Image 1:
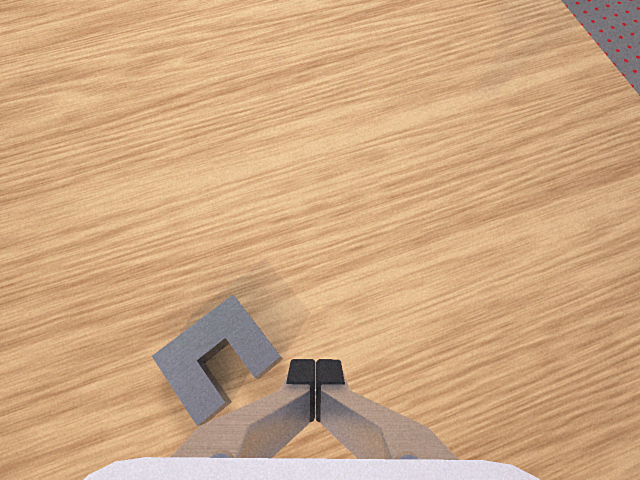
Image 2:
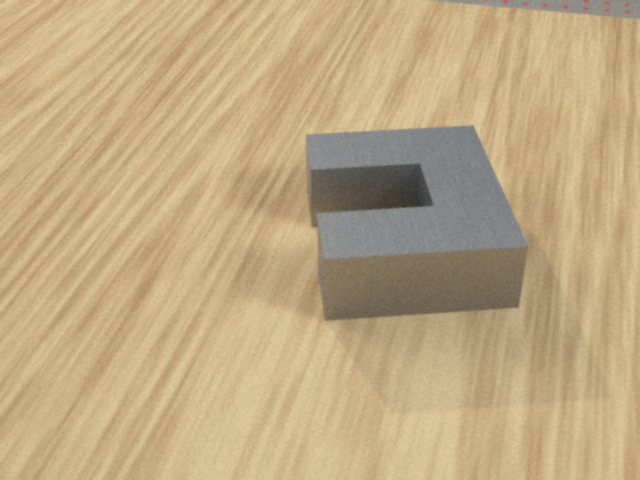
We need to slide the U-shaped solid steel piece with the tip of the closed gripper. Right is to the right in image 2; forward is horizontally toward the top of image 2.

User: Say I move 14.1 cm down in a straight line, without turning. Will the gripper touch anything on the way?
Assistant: No
